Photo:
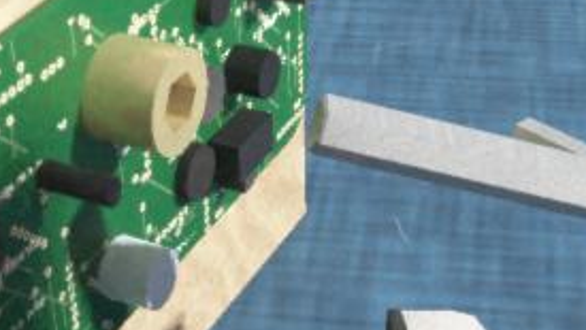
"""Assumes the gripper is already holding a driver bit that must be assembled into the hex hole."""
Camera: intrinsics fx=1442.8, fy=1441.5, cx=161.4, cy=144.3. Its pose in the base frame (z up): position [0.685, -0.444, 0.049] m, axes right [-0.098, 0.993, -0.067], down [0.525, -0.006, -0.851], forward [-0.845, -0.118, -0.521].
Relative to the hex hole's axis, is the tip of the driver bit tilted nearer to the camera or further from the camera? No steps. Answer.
nearer

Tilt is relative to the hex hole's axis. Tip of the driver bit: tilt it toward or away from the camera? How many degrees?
Away, 35°

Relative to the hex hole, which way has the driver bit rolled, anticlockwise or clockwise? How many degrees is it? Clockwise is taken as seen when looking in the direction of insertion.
2° anticlockwise

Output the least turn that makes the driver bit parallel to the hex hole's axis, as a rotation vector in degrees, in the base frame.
[18, -8, -28]

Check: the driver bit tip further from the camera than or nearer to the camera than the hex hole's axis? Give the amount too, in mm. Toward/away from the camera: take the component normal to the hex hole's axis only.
1 mm nearer

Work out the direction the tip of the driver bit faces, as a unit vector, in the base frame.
[0.08, -0.94, 0.32]

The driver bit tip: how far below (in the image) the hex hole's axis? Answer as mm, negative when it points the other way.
-1

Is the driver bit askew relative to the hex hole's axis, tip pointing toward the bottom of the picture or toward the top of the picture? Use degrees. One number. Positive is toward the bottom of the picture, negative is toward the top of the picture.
-1

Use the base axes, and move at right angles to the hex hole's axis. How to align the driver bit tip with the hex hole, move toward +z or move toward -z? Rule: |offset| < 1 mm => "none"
-z
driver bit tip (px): [315, 123]
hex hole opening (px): [180, 102]
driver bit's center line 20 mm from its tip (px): [493, 165]
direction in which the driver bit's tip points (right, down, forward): [-0.97, -0.23, -0.13]
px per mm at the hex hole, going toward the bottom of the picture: 9.0

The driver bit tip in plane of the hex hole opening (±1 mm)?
no
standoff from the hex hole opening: 16 mm
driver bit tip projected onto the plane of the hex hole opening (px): [179, 92]
